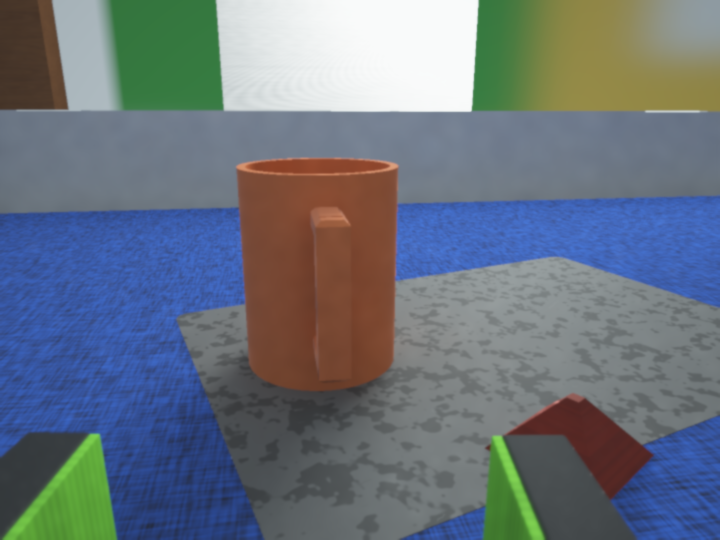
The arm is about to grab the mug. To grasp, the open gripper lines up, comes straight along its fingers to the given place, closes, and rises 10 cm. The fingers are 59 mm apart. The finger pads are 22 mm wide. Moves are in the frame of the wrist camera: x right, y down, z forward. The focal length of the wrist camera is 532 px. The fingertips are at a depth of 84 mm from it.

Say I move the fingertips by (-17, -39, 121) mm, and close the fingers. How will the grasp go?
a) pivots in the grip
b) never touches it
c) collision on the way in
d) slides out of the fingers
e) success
e

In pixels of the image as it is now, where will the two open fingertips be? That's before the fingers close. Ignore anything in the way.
(214, 261) and (368, 261)

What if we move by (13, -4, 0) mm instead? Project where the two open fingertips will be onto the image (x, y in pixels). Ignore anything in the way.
(194, 471) and (569, 473)

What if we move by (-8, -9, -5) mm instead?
(42, 449) and (442, 452)

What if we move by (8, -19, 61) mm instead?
(246, 330) and (463, 331)
